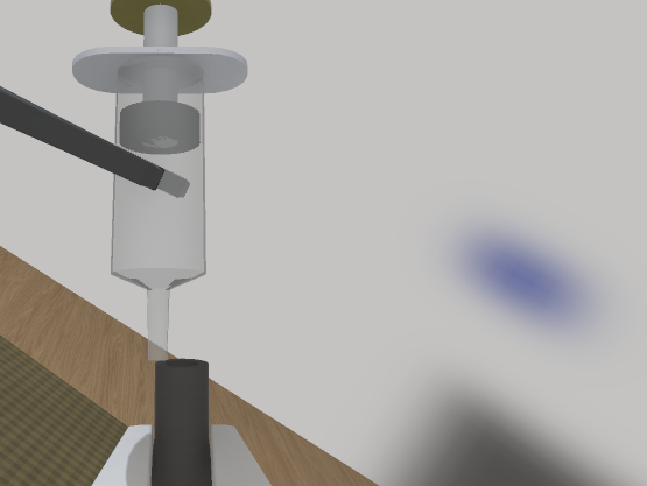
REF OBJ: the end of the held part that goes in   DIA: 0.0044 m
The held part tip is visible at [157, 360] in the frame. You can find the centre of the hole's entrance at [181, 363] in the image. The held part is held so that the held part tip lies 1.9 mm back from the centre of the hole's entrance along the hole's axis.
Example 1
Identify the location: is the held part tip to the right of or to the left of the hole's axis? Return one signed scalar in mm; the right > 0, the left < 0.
-4.7
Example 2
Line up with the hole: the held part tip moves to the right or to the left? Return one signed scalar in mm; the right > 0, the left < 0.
4.7
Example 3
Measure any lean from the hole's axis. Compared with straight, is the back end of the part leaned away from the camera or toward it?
Away from the camera
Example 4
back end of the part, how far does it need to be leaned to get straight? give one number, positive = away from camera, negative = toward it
-10°
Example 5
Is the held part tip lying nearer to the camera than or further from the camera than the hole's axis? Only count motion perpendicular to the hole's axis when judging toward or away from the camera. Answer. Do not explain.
Nearer
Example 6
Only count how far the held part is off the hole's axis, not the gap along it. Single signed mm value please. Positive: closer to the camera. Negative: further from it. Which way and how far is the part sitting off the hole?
7.2
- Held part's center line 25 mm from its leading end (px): [158, 230]
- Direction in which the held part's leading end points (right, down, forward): [0.01, 0.96, -0.29]
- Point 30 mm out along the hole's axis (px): [182, 214]
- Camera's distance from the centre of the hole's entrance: 13.5 cm
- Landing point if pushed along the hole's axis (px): [157, 370]
